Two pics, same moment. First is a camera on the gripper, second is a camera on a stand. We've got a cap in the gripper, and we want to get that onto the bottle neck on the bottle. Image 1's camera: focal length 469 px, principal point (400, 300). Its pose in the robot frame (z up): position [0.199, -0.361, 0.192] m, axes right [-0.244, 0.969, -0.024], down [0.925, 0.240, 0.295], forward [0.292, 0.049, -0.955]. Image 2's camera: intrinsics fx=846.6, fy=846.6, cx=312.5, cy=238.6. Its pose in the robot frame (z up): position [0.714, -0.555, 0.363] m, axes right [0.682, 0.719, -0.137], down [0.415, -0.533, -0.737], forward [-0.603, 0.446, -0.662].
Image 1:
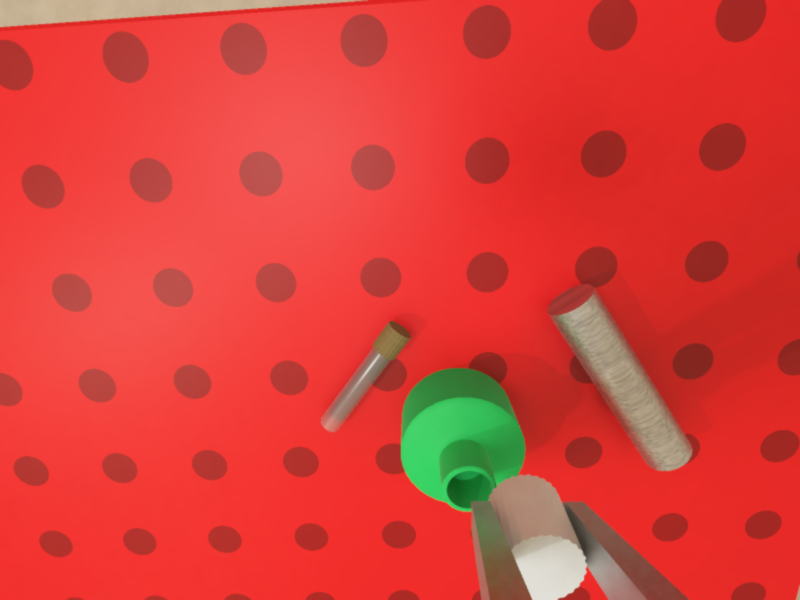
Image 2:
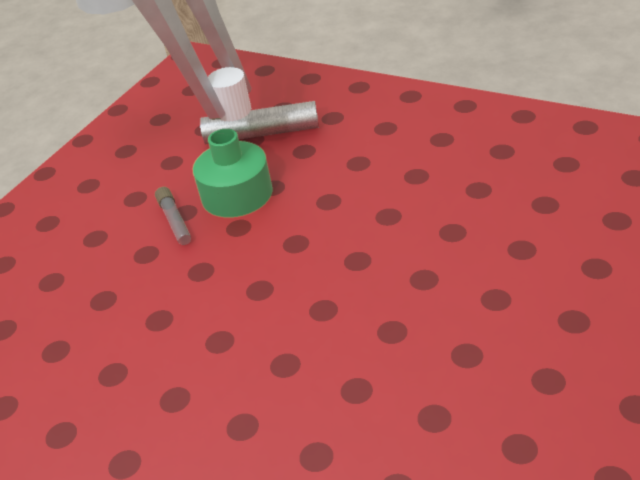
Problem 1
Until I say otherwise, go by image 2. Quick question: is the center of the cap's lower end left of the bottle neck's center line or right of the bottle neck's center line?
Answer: Right
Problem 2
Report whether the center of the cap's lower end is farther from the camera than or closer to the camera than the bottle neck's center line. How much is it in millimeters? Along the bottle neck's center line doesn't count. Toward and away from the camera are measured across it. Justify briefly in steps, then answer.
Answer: Image 2: leading end at (233, 111), bottle neck at (222, 136)
Image 1: leading end at (523, 504), bottle neck at (469, 490)
Let g be the gap along the axis, d the offset away from image 2's camera, and s the offset to the right in image 2
s ≈ 11.0 mm
In image 2 it looks 14.9 mm out along the axis: 0.83 g + 0.55 d - 0.01 s = 14.9
In image 1 it looks 7.0 mm out along the axis: 0.64 g - 0.43 d + 0.64 s = 7.0
Solving: g = 9.1 mm, d = 13.6 mm
So: 13.6 mm farther
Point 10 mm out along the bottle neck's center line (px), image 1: (472, 509)
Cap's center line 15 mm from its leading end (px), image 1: (534, 539)
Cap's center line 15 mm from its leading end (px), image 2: (228, 91)
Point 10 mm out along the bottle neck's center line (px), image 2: (219, 124)
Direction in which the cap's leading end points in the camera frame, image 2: [0.14, 0.74, 0.66]
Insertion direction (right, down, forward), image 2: [0.14, 0.74, 0.66]
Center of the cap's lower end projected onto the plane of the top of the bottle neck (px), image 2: (235, 122)
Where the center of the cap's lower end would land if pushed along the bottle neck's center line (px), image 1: (517, 487)
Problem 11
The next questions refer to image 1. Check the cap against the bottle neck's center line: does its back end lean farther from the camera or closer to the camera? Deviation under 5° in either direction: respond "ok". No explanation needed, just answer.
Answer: ok
